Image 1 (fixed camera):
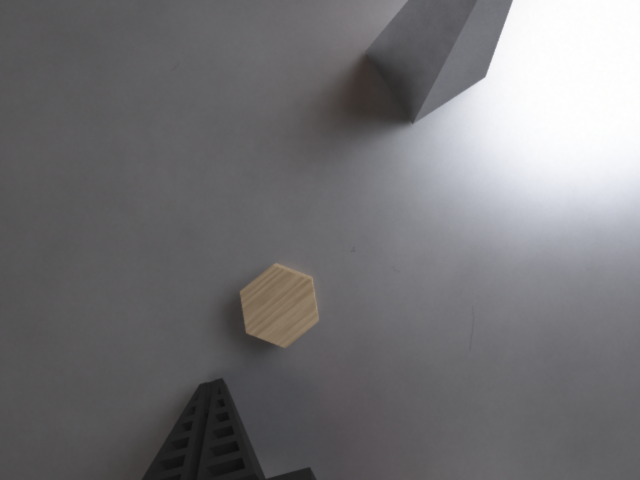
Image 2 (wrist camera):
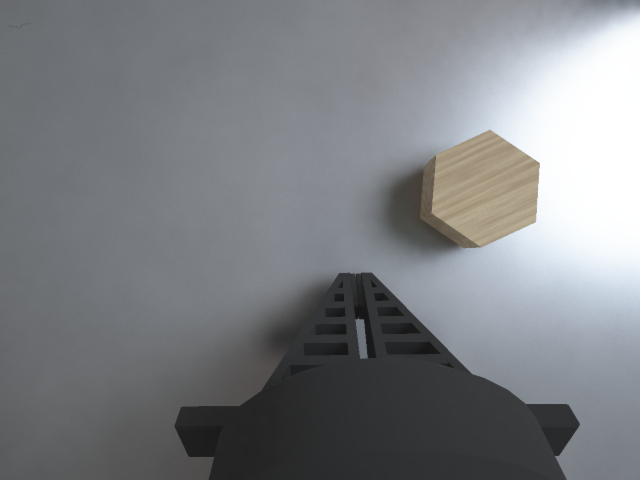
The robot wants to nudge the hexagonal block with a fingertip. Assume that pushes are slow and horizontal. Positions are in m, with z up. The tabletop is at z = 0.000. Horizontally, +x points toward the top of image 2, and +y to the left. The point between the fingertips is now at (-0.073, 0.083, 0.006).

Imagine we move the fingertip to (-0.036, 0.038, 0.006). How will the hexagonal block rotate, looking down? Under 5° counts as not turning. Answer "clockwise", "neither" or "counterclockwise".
clockwise

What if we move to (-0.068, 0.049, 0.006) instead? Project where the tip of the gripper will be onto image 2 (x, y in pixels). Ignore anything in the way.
(439, 265)
